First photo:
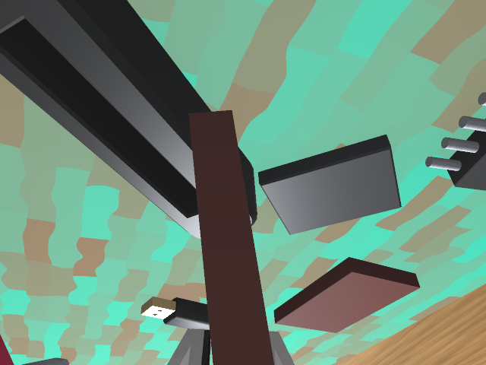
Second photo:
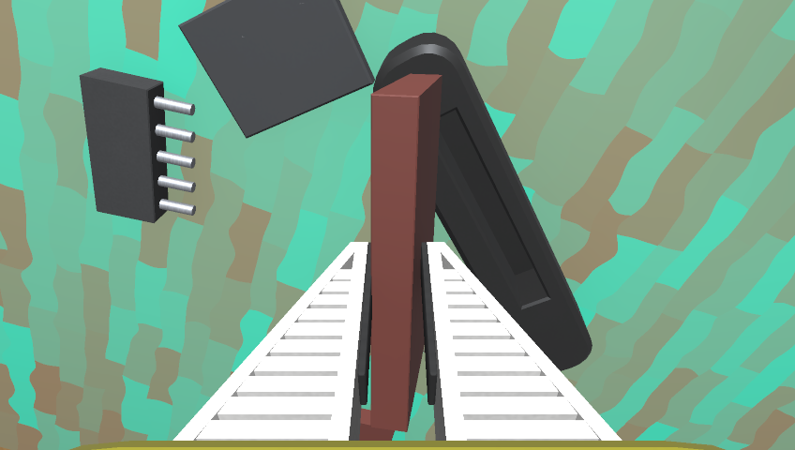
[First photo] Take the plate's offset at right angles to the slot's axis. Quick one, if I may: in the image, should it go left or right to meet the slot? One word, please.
left

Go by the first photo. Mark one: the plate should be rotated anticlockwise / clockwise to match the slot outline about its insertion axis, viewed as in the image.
anticlockwise

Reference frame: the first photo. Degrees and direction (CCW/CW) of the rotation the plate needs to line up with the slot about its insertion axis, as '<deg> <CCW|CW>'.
29 CCW

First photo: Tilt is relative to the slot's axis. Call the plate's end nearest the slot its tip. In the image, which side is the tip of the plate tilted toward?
Left

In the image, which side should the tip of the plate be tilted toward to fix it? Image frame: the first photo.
Right

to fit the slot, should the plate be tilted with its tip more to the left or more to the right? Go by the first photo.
right

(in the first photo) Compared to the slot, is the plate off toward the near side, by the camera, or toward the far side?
Toward the far side, 5 mm.

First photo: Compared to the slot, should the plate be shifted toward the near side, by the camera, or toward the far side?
Toward the near side, 5 mm.

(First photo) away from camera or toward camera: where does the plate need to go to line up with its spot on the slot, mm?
toward camera, 5 mm

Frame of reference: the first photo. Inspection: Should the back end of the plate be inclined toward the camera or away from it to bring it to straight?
The back end should be inclined 8° toward the camera.
